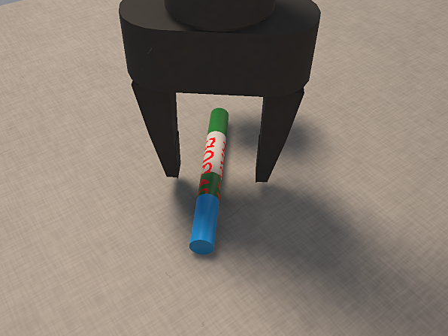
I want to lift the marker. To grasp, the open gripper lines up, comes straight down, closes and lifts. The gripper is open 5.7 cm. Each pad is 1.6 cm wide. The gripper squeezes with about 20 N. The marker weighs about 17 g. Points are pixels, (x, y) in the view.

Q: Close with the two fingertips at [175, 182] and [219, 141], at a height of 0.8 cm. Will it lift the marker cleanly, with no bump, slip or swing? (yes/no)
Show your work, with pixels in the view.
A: Way in: a finger hits the marker at [216, 132].
Answer: no
